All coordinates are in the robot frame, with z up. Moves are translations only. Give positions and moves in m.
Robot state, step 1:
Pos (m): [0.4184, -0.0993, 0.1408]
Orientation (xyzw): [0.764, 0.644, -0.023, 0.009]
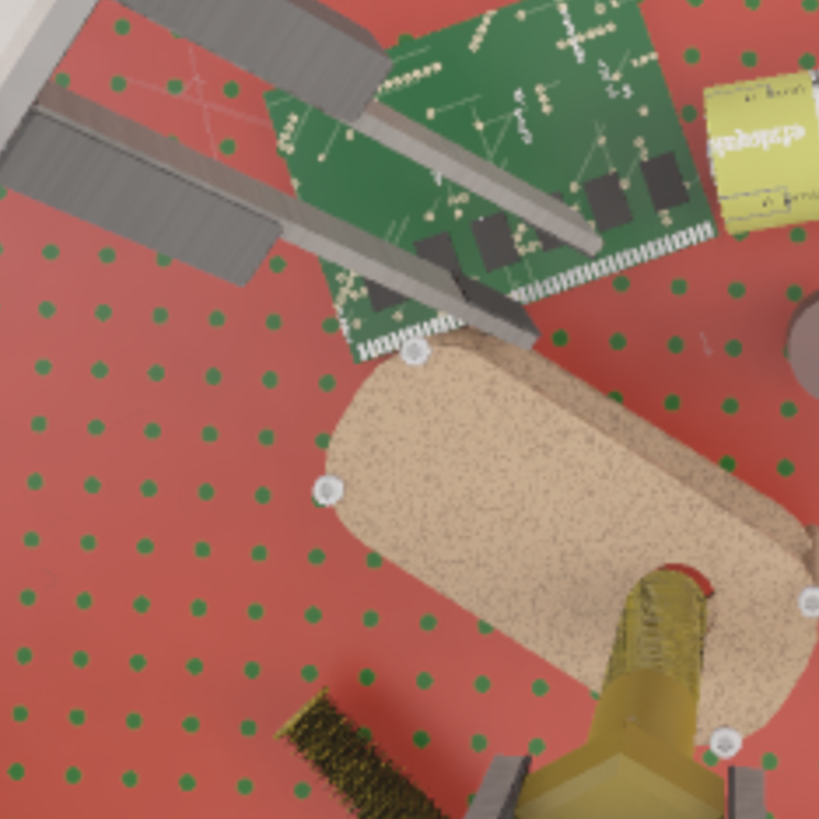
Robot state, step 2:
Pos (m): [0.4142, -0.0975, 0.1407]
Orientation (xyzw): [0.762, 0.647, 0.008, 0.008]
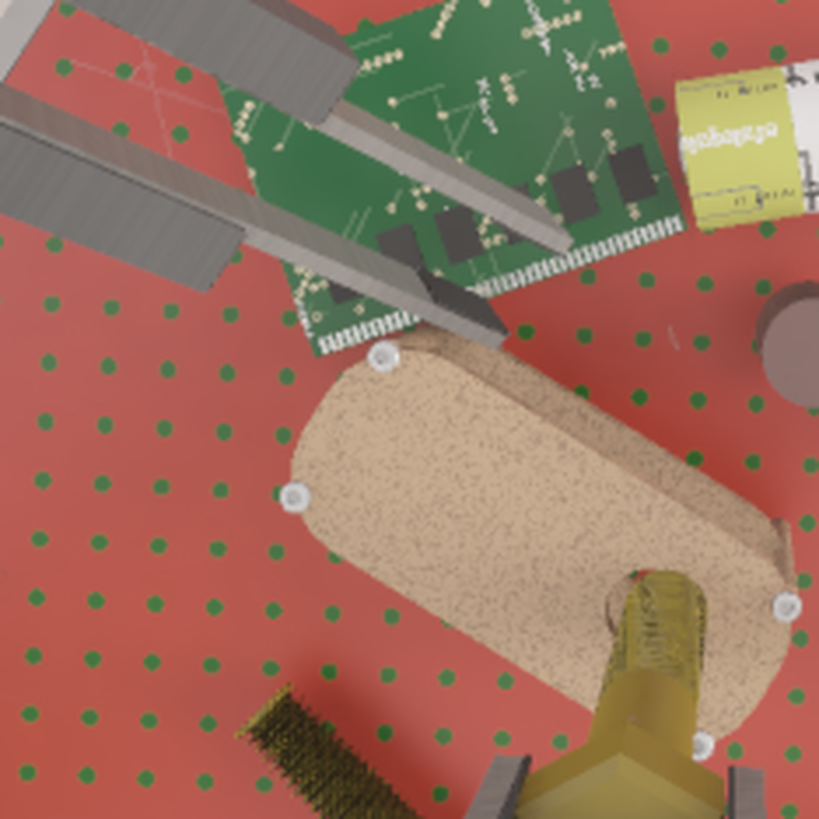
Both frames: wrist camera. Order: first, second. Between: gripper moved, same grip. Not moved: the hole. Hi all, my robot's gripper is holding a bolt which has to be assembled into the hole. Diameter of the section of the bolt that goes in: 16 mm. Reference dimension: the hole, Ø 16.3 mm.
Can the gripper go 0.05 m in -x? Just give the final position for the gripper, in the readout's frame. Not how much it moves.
[0.3642, -0.0975, 0.1407]
